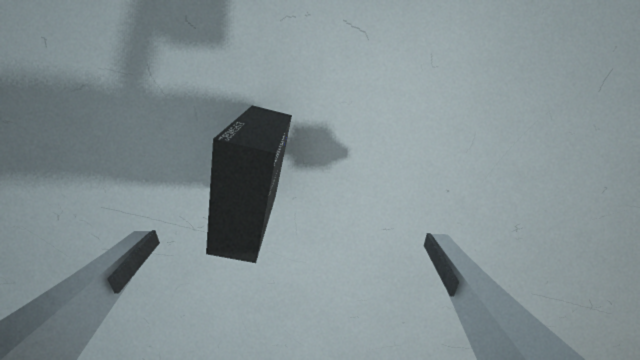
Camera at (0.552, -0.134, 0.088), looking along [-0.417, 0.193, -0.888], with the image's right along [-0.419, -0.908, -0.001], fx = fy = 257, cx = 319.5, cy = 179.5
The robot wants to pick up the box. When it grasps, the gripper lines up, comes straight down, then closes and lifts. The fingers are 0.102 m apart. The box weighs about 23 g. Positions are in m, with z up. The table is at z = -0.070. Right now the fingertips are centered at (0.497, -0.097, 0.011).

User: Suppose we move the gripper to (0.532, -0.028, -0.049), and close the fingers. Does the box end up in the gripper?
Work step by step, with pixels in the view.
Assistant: Open fingertips: (81, 166) and (256, 168)
Their height above the table: 0.021 m
Way in: a finger hits the box at (239, 213).
Answer: No.

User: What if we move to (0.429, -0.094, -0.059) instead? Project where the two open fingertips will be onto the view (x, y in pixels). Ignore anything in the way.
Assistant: (270, 242) and (409, 244)

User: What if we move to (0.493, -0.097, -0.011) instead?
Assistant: (190, 211) and (410, 213)

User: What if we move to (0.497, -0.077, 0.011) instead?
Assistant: (118, 252) and (375, 255)

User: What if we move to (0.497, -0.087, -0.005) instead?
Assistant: (160, 220) and (389, 222)

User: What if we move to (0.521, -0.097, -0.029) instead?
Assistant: (171, 146) and (382, 148)

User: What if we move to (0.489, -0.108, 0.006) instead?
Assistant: (200, 233) and (452, 236)

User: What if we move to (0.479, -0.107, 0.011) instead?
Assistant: (208, 259) and (460, 262)

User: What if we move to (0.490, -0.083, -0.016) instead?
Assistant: (175, 220) and (381, 222)
